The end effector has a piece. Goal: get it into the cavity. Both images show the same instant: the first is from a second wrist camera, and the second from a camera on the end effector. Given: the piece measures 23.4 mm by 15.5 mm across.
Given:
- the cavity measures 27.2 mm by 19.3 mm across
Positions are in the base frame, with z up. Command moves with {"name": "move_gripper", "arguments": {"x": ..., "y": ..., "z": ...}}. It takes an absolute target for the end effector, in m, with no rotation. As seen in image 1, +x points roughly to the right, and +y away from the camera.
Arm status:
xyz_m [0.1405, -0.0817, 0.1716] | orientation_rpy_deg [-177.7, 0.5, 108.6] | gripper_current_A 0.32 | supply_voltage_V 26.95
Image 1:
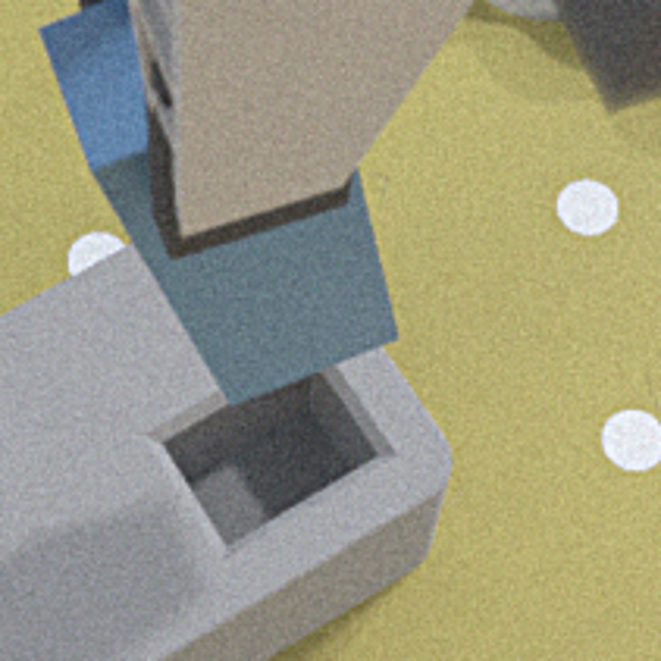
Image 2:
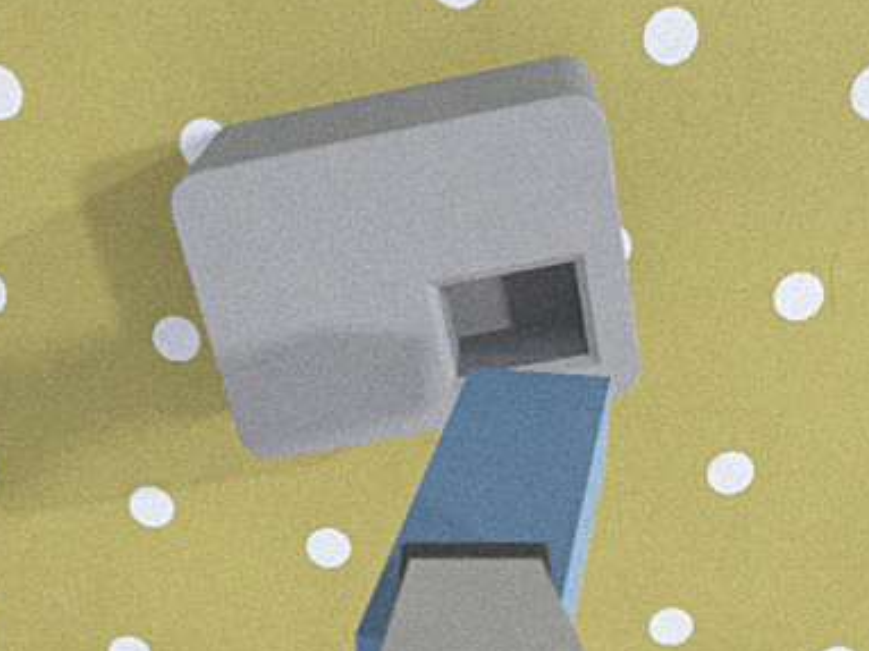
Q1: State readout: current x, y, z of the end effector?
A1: [0.1405, -0.0817, 0.1716]
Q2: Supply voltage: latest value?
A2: 26.95 V
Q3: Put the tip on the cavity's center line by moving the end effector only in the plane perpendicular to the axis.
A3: {"name": "move_gripper", "arguments": {"x": 0.1370, "y": -0.0834, "z": 0.1716}}
